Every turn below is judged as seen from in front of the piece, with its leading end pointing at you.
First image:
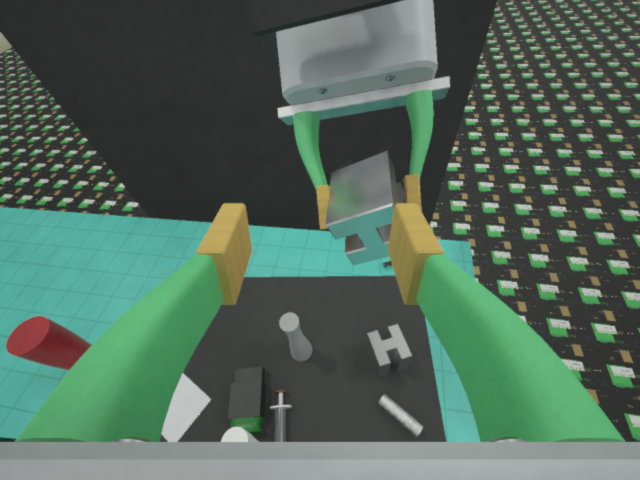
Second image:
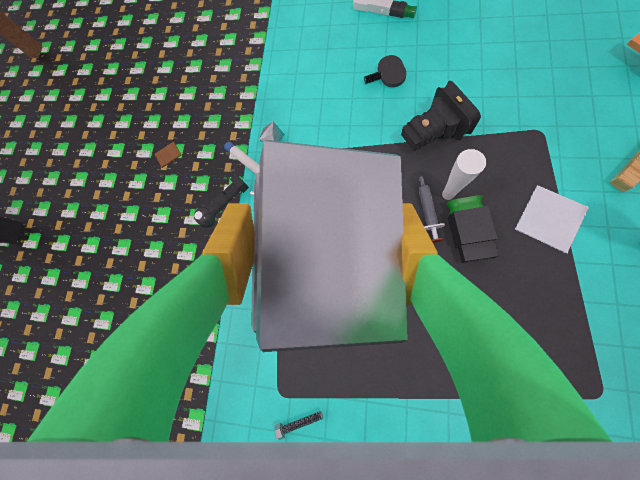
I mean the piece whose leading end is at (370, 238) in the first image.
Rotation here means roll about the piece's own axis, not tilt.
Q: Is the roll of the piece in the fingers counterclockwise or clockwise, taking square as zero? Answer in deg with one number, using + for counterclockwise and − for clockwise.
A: 16
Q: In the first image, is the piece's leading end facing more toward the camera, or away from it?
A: toward
